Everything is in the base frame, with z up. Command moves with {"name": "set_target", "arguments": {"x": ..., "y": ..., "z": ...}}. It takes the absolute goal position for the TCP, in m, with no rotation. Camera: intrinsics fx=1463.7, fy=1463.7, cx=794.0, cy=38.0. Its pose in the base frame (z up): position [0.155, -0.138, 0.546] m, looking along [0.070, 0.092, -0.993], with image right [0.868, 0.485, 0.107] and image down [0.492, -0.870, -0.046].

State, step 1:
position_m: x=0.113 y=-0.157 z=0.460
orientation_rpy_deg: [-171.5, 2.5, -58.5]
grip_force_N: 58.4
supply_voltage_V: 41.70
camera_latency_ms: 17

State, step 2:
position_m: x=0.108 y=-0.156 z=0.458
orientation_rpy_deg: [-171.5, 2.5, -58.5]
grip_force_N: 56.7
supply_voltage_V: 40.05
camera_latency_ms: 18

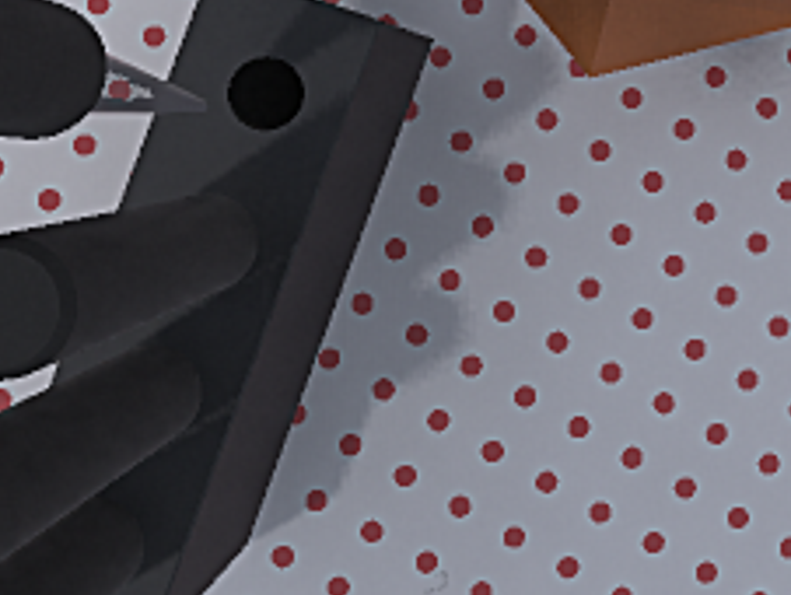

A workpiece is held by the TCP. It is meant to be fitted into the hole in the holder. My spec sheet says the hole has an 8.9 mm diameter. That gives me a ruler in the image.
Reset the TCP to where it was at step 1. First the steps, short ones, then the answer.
Now at x=0.108 y=-0.156 z=0.458
Move by x=0.005 y=-0.001 z=0.002
x: 0.108 + 0.005 = 0.113
y: -0.156 - 0.001 = -0.157
z: 0.458 + 0.002 = 0.460
Answer: {"name": "set_target", "arguments": {"x": 0.113, "y": -0.157, "z": 0.460}}

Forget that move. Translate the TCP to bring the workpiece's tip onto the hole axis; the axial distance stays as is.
{"name": "set_target", "arguments": {"x": 0.112, "y": -0.152, "z": 0.458}}
